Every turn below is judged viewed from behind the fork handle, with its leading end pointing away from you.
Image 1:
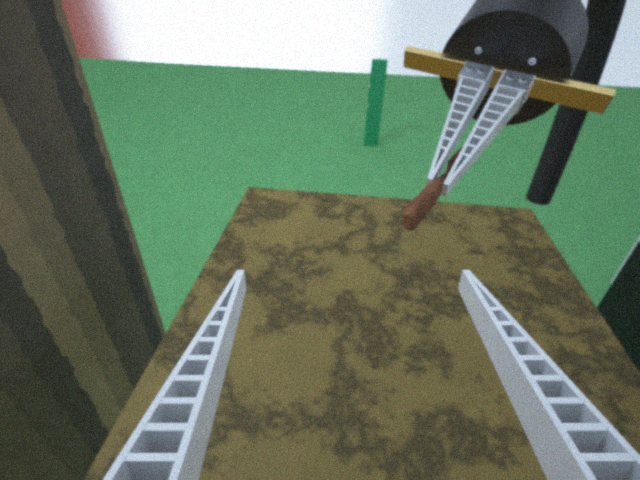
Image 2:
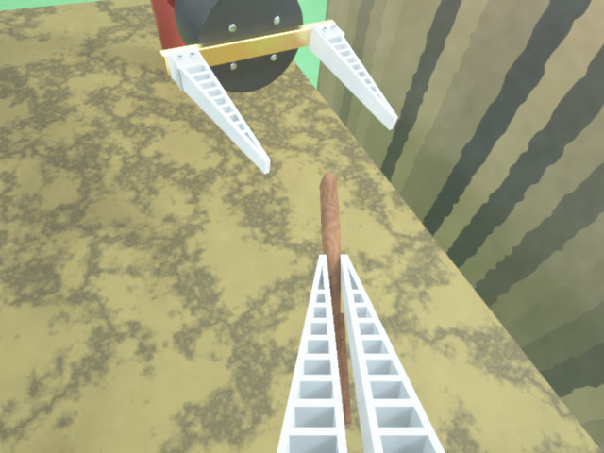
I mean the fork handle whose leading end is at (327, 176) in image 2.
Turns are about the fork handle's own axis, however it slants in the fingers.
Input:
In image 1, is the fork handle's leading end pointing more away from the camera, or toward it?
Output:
toward
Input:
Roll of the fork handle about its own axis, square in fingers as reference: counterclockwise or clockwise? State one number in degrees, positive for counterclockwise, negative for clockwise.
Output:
-10
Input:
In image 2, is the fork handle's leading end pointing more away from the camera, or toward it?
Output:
away
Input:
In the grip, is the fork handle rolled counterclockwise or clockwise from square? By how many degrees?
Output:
10 deg clockwise
